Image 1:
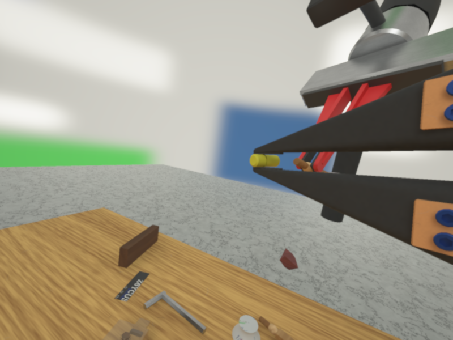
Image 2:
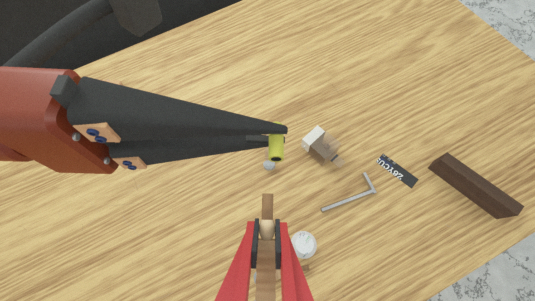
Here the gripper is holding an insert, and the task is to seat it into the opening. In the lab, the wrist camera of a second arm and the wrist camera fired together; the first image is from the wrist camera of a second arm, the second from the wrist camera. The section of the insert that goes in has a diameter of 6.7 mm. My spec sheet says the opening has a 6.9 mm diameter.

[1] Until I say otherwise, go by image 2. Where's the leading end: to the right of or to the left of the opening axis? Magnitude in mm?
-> 4.9 mm left
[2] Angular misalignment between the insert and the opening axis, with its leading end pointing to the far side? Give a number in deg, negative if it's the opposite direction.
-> -16.1
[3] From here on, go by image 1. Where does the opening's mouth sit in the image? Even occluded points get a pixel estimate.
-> [275, 161]
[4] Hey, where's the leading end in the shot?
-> [296, 161]
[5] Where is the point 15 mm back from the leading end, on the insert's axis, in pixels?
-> [305, 165]
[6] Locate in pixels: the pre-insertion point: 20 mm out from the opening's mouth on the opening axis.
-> [289, 161]
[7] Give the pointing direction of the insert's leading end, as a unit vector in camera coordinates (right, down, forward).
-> [-0.78, -0.27, -0.57]
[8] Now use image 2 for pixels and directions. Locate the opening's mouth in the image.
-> [276, 159]
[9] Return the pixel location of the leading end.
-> [267, 193]
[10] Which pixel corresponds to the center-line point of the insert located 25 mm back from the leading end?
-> [266, 237]
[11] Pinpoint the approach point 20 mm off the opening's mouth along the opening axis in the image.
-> [276, 189]
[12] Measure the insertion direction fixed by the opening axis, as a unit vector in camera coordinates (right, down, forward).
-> [0.02, -0.90, 0.44]
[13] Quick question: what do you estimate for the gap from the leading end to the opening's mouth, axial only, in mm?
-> 22.7
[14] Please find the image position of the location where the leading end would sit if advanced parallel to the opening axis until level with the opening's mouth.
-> [268, 158]
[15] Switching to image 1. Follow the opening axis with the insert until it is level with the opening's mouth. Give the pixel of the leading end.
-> [279, 160]
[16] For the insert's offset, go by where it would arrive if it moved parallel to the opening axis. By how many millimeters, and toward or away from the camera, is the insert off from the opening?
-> 4.9 mm toward the camera.
